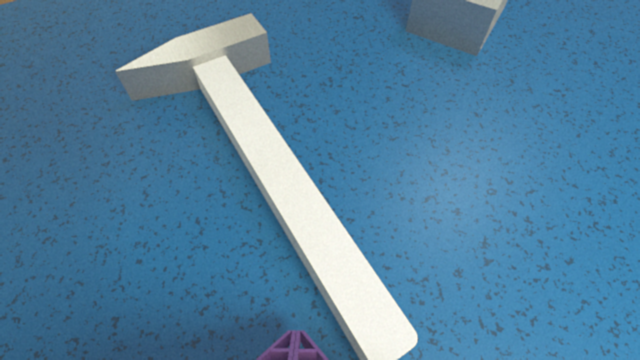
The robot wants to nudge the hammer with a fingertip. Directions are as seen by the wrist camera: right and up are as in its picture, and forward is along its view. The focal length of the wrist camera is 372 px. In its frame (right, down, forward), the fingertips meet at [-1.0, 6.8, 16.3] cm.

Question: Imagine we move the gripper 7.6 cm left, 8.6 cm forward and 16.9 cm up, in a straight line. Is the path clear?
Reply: Yes
